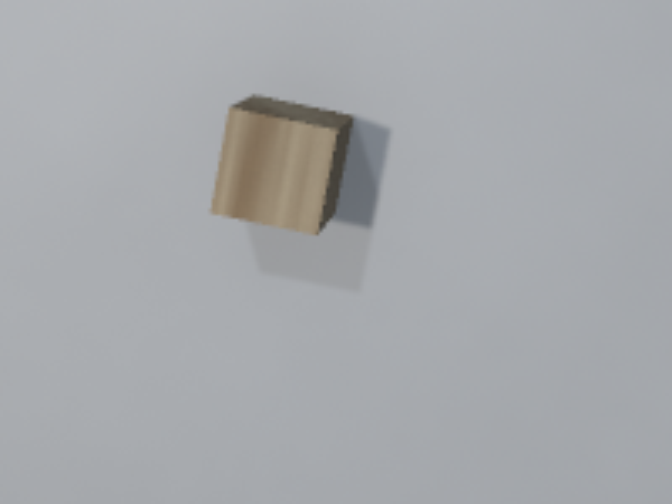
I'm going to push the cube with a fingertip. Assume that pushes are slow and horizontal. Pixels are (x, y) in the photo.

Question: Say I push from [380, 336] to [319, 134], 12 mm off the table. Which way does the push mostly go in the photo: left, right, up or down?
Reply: up

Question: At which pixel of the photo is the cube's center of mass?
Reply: [284, 162]

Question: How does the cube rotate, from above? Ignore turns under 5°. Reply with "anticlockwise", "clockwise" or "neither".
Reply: anticlockwise
